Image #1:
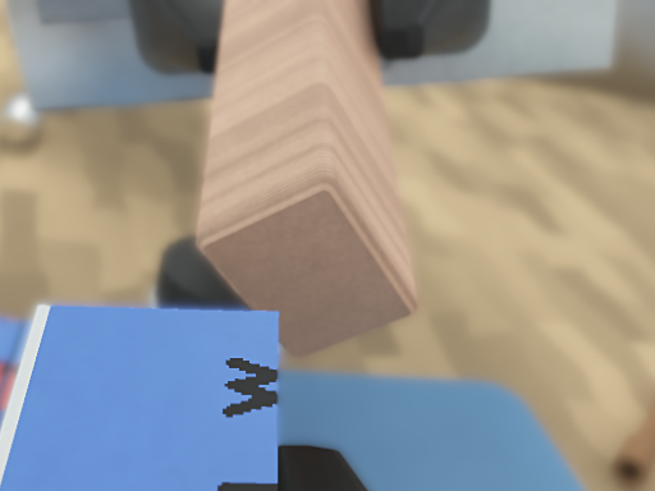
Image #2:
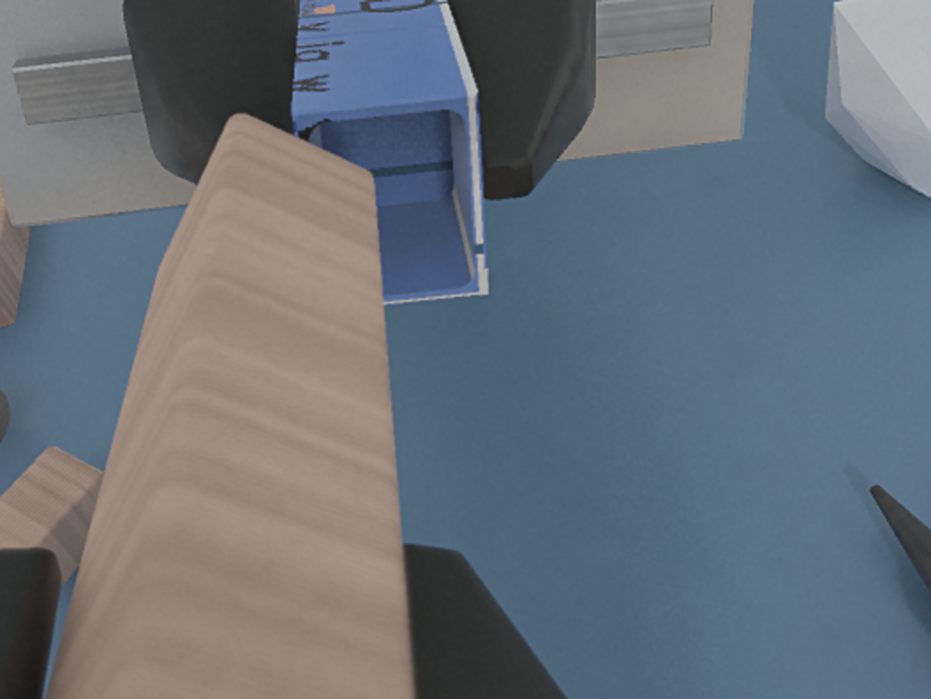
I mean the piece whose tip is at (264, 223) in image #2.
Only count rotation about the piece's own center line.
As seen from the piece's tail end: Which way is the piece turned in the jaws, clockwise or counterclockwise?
clockwise

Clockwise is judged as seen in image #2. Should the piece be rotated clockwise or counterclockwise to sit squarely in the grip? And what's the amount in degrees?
26.0° counterclockwise
